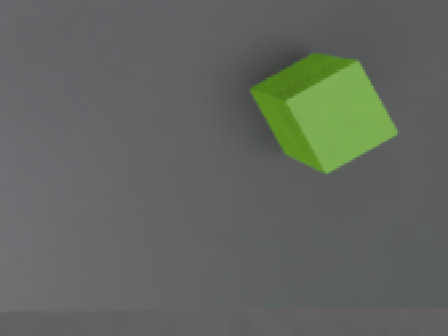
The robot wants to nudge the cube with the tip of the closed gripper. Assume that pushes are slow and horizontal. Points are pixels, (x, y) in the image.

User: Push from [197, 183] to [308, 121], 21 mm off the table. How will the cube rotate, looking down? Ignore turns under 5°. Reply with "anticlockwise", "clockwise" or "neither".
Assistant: neither
